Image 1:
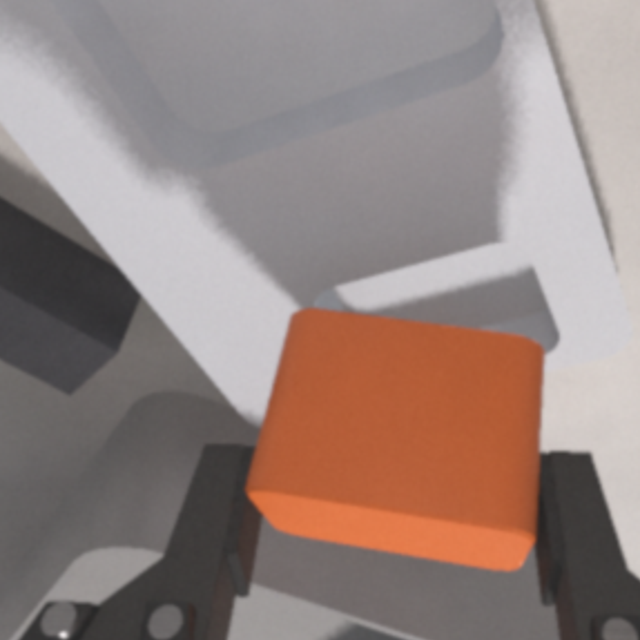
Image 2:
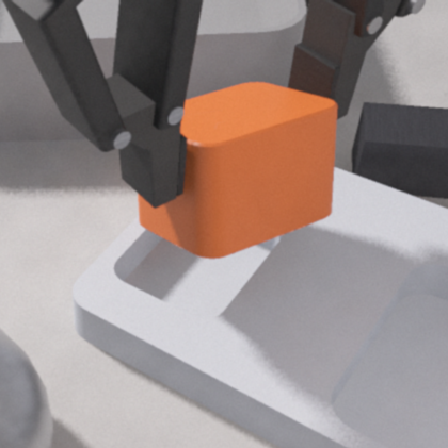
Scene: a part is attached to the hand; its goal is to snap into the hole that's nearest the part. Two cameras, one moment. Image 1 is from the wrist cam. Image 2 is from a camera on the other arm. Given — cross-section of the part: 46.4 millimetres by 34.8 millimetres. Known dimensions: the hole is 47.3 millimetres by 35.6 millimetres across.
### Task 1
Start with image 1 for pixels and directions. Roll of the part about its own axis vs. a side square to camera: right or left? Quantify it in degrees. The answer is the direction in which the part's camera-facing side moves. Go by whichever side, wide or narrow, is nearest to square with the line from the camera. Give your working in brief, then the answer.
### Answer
Across its leading end, its midline runs from (302, 343) to (534, 374)
Square to the camera, that would run from (301, 339) to (533, 378)
So it's rolled about 4° left
=> Left, 4°

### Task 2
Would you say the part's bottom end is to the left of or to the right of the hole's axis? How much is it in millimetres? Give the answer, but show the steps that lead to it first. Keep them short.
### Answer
Leading end at (416, 358), hole at (438, 323)
Gap along the axis ≈ 16.4 mm
Pushed straight in, it lands at (416, 297)
Its miss has a component of 21.5 px left
Scale that way ≈ 4.7 px/mm
Offset = 21.5 / 4.7 = 4.6 mm
=> Left, 4.6 mm

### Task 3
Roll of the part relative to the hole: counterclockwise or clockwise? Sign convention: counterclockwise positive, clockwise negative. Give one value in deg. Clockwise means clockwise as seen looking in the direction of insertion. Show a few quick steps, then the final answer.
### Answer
Across its leading end, its midline runs from (302, 343) to (534, 374)
Matched to the hole, that would run from (315, 360) to (531, 356)
So it's rolled about 21° clockwise
=> -21

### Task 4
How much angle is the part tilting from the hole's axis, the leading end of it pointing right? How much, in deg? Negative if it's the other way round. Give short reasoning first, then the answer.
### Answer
Leading end at (416, 358)
30 mm back along its center line: (391, 522)
If it were straight, that would be at (415, 502)
The difference has a component of 26.0 px left
At about 6.01 px/mm, that's 26.0 / 6.01 = 4.3 mm
Its back end leans asin(4.3 / 30) = 8° that way, so its leading end points right
=> 8

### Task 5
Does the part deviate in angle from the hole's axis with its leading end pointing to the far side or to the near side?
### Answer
Near side

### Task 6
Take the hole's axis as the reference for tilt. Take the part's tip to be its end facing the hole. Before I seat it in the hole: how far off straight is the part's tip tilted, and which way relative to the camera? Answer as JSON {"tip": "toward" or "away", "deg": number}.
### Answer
{"tip": "toward", "deg": 18}

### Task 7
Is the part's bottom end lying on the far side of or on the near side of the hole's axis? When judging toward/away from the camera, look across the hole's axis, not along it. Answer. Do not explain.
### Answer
Near side
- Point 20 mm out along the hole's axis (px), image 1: (440, 399)
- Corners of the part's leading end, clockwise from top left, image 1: (289, 304), (545, 337), (525, 405), (313, 375)
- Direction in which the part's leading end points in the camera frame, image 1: [0.17, -0.82, 0.55]
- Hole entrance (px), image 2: (198, 249)
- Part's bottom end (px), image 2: (233, 218)
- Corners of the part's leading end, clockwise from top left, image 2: (133, 222), (254, 180), (338, 213), (209, 262)
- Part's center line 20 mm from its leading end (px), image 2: (233, 151)
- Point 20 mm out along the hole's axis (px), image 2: (203, 200)
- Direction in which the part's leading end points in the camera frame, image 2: [0.12, 0.89, 0.44]
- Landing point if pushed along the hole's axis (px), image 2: (228, 258)

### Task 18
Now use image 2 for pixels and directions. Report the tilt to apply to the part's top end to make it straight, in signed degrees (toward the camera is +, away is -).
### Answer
+19°
